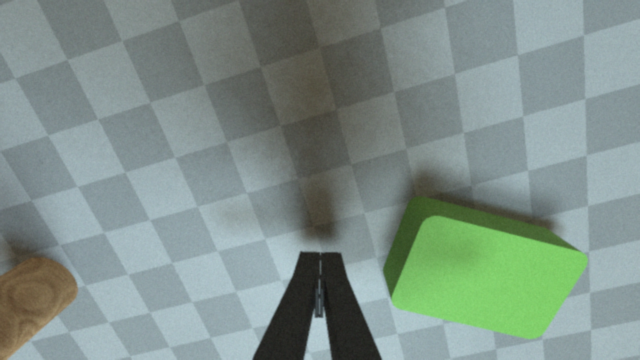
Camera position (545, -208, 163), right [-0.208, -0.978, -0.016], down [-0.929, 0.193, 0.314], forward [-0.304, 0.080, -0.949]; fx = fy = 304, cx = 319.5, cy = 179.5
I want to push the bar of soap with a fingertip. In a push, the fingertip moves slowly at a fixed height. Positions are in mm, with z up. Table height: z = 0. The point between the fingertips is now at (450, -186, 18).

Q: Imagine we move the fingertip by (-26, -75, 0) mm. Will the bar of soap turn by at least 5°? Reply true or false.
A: true
